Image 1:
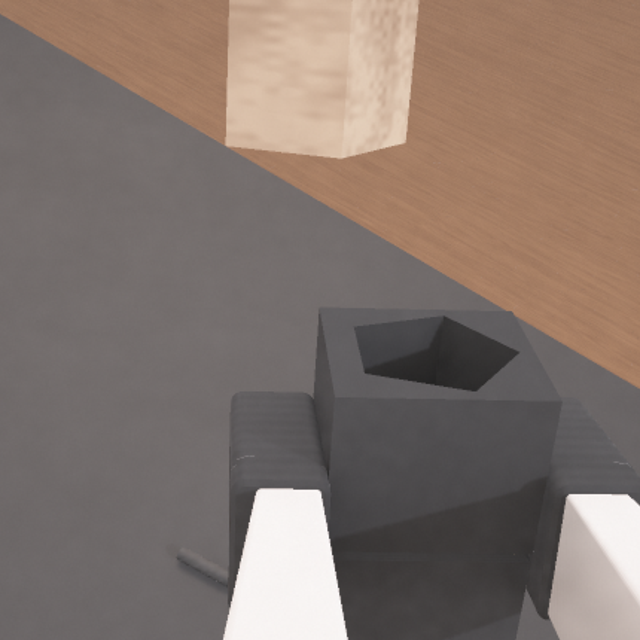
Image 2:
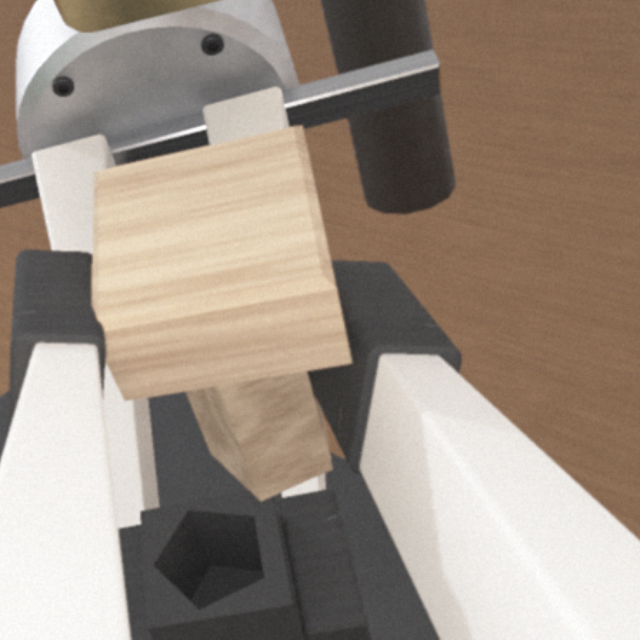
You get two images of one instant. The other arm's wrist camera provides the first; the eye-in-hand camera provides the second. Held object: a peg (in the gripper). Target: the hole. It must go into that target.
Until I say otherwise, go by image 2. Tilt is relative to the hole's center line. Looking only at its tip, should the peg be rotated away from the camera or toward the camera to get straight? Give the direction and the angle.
Toward the camera, 5°
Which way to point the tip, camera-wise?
Toward the camera.
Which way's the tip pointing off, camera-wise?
Away from the camera.
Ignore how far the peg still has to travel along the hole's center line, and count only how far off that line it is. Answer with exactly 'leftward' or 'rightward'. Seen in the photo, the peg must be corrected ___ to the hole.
leftward
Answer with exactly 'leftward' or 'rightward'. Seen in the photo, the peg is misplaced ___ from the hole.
rightward
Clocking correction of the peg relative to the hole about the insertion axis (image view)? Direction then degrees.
CCW 3 deg
